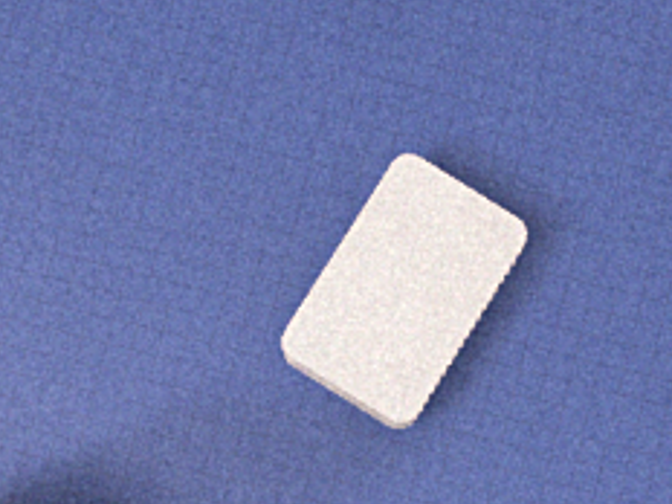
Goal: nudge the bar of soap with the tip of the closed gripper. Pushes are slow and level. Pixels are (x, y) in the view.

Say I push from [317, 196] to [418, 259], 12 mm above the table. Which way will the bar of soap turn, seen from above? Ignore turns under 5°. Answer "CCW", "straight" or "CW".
CW

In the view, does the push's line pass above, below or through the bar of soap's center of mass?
Above it

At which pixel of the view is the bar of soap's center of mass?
[403, 292]
